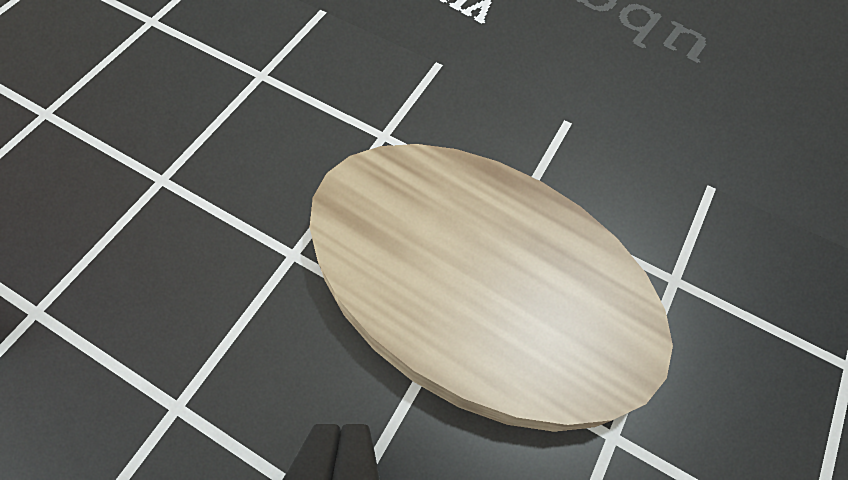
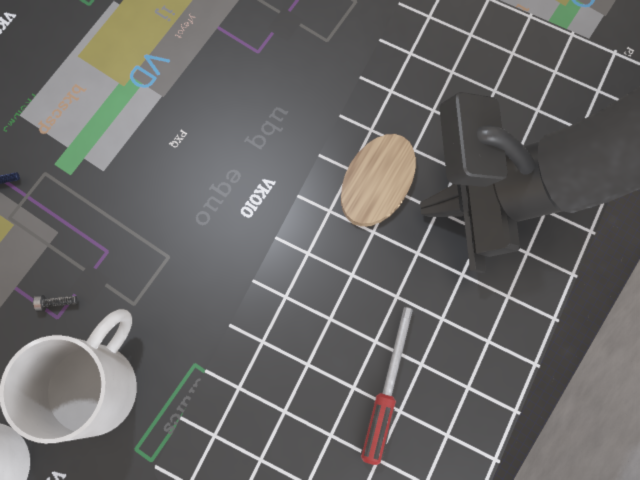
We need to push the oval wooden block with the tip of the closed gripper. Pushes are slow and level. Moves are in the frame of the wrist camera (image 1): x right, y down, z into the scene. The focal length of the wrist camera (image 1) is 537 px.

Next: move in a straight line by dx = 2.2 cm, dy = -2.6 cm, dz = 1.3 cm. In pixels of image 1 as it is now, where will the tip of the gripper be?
[441, 325]

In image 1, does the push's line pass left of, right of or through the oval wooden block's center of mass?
Through it

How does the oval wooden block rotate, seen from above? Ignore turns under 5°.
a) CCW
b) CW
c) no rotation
c
